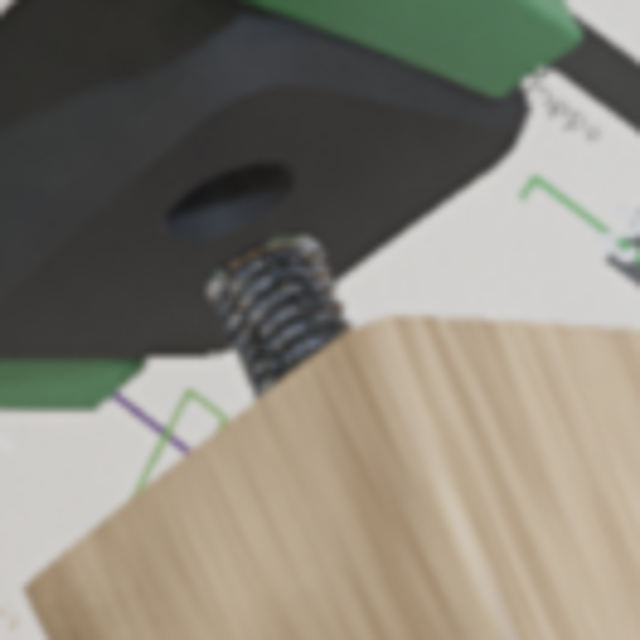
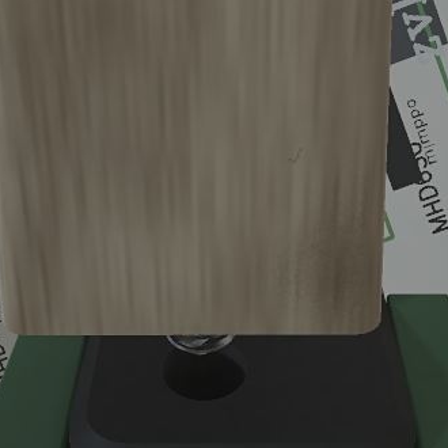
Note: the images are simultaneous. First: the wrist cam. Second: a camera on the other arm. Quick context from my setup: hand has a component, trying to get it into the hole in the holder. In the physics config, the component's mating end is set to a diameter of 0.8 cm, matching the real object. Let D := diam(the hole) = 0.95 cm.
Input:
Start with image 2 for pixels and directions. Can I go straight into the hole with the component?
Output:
Yes. It's lined up and straight, so push it straight in.
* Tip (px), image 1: [261, 265]
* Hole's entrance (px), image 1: [229, 202]
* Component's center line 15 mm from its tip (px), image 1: [349, 465]
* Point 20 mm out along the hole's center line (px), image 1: [342, 464]
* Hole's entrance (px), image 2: [204, 368]
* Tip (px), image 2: [200, 331]
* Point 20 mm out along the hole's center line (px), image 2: [201, 218]
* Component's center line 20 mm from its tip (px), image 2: [196, 173]
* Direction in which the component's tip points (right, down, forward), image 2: [0.00, 0.89, 0.45]
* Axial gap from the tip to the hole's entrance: 5.3 mm
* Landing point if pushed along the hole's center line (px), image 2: [201, 367]
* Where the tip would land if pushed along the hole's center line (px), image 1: [233, 199]
